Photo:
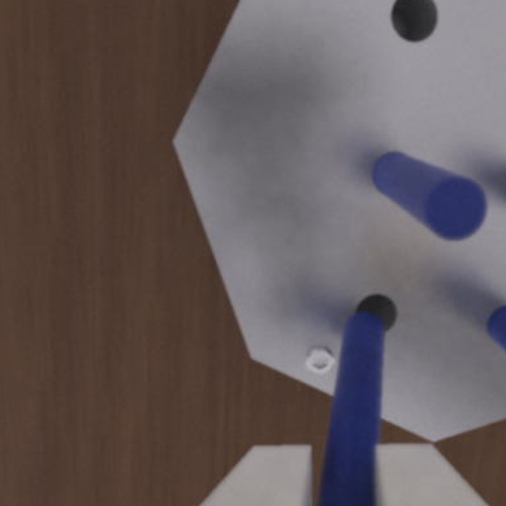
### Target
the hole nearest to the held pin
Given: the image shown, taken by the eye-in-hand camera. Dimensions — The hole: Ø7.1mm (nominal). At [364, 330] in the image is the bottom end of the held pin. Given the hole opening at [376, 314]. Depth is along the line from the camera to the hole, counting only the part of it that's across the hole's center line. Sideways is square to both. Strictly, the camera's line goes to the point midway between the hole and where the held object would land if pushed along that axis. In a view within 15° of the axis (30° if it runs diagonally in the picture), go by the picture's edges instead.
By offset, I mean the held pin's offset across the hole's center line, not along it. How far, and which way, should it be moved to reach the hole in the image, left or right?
3.0 mm right
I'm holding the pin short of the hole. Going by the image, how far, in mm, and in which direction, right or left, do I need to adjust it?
3.0 mm, right
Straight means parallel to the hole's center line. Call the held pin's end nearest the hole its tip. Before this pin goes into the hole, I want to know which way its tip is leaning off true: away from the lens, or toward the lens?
Toward the lens
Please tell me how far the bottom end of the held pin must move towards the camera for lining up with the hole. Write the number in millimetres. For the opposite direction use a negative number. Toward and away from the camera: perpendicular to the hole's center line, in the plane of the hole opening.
1.3
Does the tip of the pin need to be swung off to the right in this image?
No.
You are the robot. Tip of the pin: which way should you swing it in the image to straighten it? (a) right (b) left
b
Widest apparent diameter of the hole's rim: 42 px
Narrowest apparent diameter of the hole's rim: 40 px
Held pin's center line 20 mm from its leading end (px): [357, 398]
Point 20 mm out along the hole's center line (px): [397, 354]
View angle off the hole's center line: 19°
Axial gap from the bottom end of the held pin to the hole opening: 1.0 mm
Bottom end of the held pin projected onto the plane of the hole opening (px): [363, 328]
